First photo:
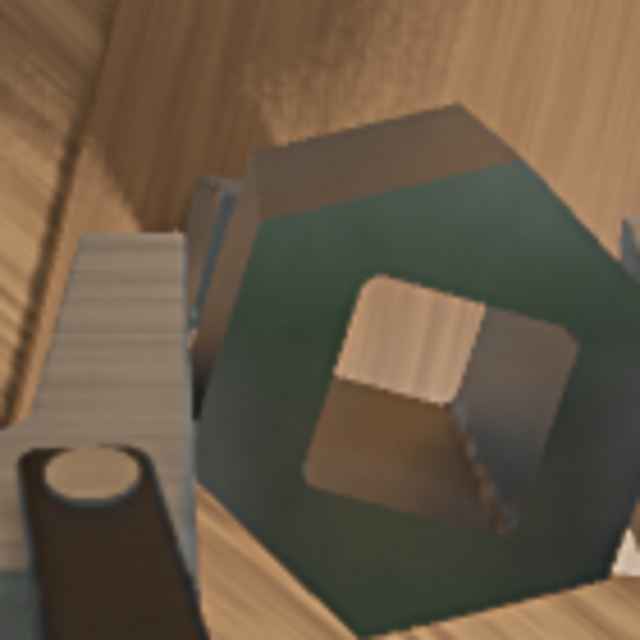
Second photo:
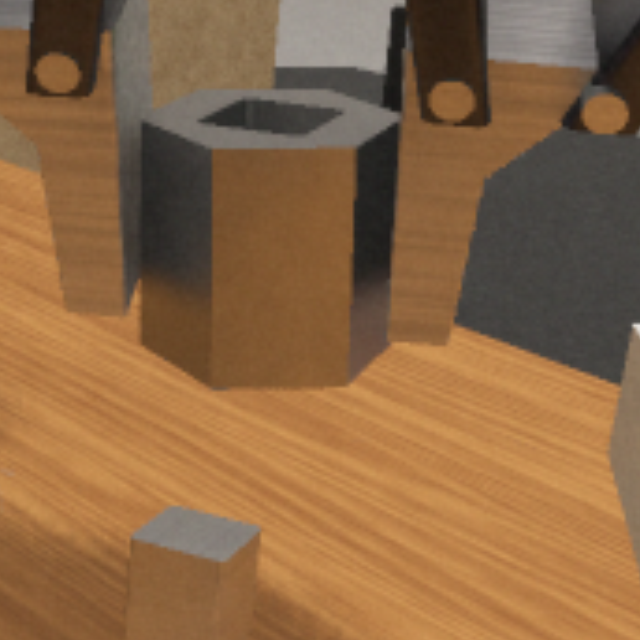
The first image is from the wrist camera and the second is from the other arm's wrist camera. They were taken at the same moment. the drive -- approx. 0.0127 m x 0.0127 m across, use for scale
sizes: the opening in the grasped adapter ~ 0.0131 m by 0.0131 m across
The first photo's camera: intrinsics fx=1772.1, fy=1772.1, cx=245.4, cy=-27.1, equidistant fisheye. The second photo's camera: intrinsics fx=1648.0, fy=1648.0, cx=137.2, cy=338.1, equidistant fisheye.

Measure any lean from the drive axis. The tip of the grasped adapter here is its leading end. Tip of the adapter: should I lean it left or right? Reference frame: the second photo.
Left.
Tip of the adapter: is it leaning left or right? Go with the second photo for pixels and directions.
Right.
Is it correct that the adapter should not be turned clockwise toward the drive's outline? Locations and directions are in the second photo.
Yes
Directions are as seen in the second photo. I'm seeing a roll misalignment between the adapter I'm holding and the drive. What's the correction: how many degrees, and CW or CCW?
3° CCW
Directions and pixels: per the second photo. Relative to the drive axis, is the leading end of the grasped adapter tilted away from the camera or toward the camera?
Away
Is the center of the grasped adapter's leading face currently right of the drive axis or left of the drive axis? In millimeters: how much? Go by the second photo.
6.4 mm right
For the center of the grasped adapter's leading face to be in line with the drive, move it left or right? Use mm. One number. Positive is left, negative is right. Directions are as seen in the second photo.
6.4
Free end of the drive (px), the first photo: [275, 279]
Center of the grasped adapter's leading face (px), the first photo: [394, 301]
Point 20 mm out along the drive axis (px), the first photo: [300, 307]
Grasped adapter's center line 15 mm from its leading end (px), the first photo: [417, 353]
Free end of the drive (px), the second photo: [197, 532]
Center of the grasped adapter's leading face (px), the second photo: [268, 344]
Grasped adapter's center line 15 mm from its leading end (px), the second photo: [270, 223]
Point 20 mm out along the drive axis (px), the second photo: [211, 378]
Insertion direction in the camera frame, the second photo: [-0.07, 0.95, 0.29]
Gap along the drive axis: 24.9 mm
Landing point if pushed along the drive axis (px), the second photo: [248, 536]
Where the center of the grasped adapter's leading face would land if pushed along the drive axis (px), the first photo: [348, 267]
